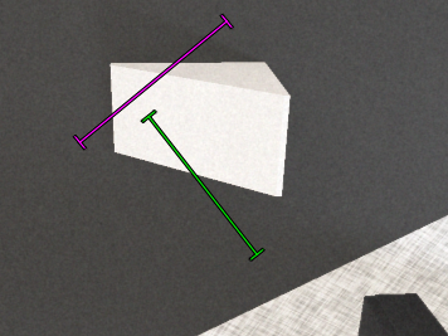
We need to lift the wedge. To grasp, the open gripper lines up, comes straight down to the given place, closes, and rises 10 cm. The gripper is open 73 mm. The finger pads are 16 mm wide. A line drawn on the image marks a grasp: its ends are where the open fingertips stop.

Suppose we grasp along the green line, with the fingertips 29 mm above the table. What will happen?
It slips out of the fingers as they lift.
